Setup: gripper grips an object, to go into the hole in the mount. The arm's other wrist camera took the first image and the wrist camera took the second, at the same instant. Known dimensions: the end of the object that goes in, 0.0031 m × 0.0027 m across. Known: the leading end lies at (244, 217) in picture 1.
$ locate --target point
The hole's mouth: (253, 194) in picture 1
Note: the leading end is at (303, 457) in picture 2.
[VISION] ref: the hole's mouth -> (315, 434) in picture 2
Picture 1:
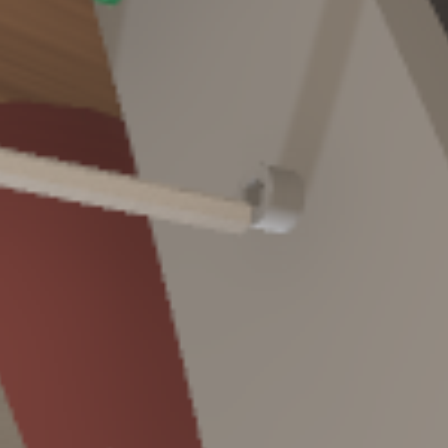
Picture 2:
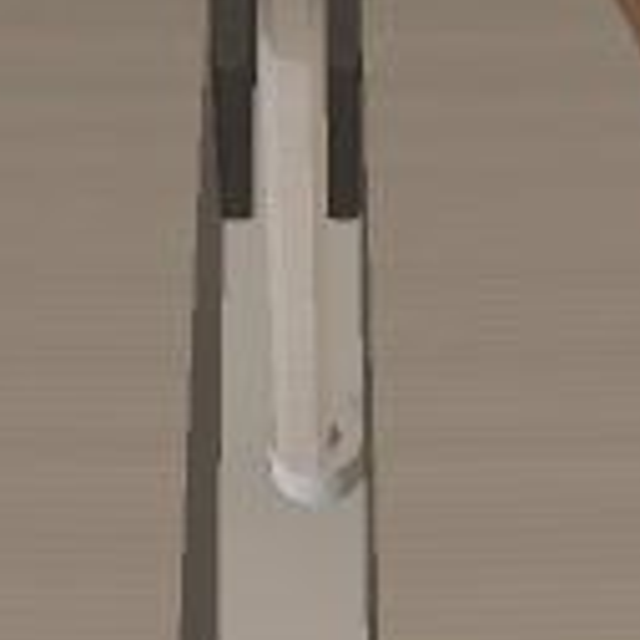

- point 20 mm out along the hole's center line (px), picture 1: (63, 154)
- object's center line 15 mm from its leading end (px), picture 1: (103, 188)
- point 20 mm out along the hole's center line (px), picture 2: (307, 250)
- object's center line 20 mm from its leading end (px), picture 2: (298, 275)
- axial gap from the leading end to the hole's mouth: 0.001 m
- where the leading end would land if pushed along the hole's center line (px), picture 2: (304, 467)
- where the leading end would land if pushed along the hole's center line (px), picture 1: (255, 219)

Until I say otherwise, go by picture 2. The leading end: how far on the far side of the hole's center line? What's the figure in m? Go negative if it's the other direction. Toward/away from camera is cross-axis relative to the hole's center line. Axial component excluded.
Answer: -0.002

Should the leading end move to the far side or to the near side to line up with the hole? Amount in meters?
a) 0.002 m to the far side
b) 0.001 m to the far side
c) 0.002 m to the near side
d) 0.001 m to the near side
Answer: a

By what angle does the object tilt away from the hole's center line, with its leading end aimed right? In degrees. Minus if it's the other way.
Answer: -0.8

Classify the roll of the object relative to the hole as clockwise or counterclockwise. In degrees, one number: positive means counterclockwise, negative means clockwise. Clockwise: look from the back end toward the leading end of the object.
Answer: 0.0

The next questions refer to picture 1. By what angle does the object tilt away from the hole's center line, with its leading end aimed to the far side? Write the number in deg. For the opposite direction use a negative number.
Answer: 0.9
